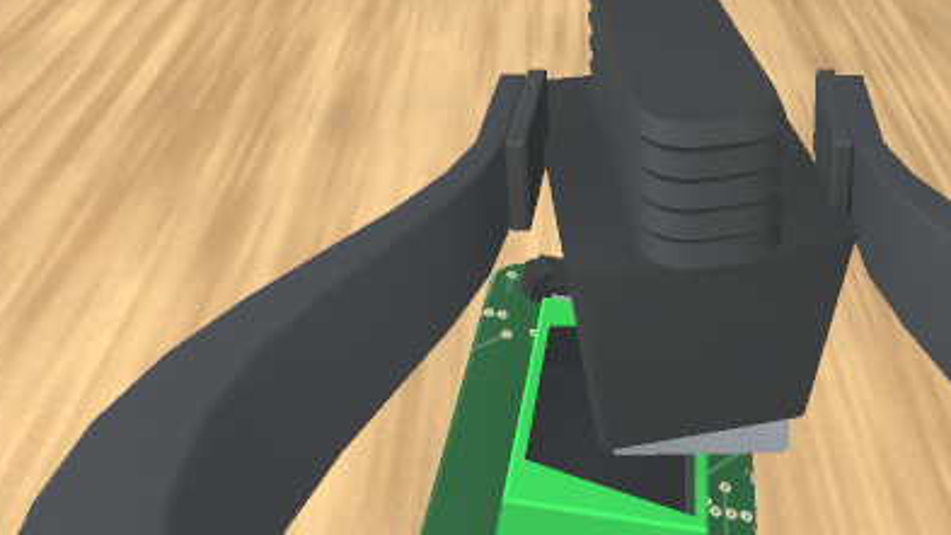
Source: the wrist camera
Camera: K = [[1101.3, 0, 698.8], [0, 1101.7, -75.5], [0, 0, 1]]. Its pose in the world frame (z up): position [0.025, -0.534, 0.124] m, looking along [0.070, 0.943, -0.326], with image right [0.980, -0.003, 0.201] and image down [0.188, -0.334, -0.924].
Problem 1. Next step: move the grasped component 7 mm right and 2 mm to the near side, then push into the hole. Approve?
Not yet. That move goes the wrong way. Swing the grasped component's top 11° right, pivoting on its lower end. Roll it 13° clockwise, as seen from its top. Move the grasped component 7 mm left and 2 mm to the near side. Then guide it straight in.

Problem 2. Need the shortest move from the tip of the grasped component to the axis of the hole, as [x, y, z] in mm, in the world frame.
[-7.1, -1.4, 0.0]

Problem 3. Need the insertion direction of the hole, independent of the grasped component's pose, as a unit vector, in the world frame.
[0.00, 0.00, -1.00]

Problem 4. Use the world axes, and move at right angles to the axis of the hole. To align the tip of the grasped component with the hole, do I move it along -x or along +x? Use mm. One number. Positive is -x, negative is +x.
7
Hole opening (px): [617, 399]
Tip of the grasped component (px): [675, 377]
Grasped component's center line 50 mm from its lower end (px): [674, 31]
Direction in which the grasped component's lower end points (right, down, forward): [0.00, 0.95, 0.32]
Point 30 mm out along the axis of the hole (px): [660, 208]
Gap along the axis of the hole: 4 mm
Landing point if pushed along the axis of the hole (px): [670, 400]
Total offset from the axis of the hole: 7 mm
